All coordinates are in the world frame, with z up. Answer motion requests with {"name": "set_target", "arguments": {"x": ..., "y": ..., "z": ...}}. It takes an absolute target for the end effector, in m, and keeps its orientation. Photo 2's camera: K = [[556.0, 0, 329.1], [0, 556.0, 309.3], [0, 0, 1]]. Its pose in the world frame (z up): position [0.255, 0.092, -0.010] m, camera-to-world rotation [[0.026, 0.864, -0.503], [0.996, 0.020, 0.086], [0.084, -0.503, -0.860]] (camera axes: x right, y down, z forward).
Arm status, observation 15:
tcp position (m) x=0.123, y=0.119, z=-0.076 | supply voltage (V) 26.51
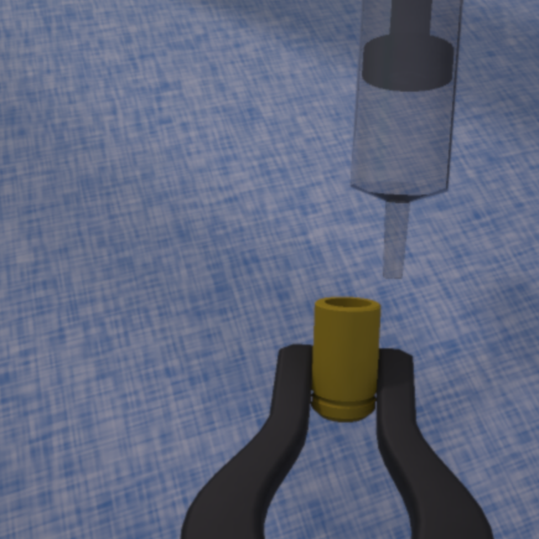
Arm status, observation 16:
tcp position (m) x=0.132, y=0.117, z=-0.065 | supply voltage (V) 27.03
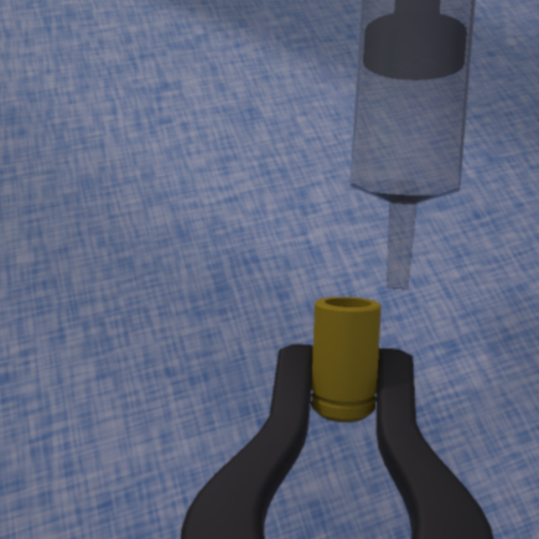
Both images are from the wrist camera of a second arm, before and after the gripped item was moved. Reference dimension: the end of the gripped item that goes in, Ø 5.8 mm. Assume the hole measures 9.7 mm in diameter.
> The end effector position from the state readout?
x=0.132, y=0.117, z=-0.065
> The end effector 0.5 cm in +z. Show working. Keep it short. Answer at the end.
Now at x=0.132, y=0.117, z=-0.065
Move by x=0.000, y=0.000, z=0.005
x: 0.132 + 0.000 = 0.132
y: 0.117 + 0.000 = 0.117
z: -0.065 + 0.005 = -0.060
=> {"name": "set_target", "arguments": {"x": 0.132, "y": 0.117, "z": -0.060}}
